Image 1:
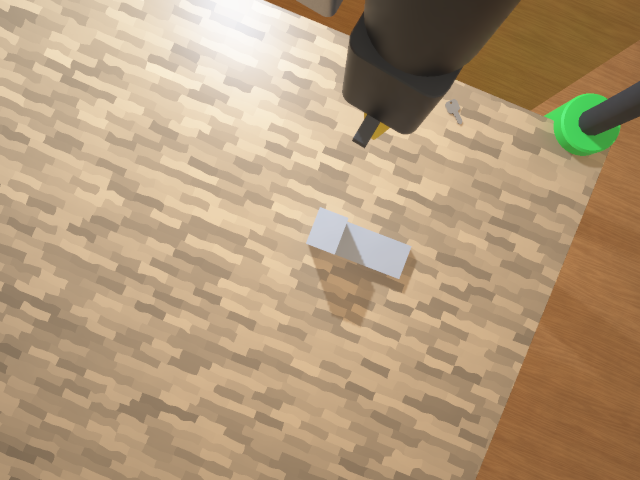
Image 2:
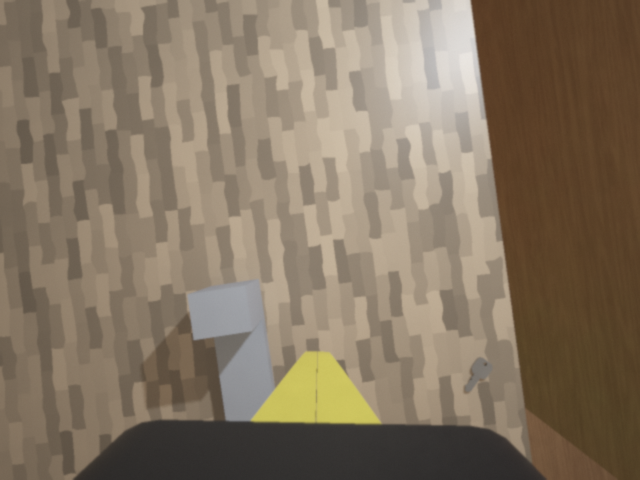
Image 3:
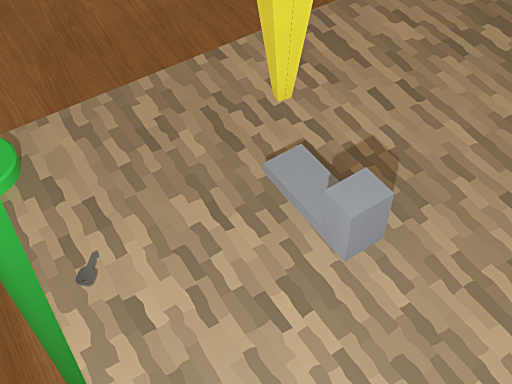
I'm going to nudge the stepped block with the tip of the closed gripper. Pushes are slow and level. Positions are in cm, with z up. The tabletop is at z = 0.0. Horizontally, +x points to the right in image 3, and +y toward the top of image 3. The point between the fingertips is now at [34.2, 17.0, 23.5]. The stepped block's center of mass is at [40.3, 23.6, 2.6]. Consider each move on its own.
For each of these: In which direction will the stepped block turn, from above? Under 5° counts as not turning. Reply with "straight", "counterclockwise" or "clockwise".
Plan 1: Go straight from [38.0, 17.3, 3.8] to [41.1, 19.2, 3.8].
counterclockwise
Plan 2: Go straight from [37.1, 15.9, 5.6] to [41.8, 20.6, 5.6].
counterclockwise
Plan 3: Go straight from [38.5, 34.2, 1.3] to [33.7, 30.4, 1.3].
counterclockwise
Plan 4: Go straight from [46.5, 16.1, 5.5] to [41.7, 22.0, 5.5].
straight
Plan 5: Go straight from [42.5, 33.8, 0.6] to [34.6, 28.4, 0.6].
counterclockwise
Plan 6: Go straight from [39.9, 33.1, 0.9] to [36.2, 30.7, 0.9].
counterclockwise
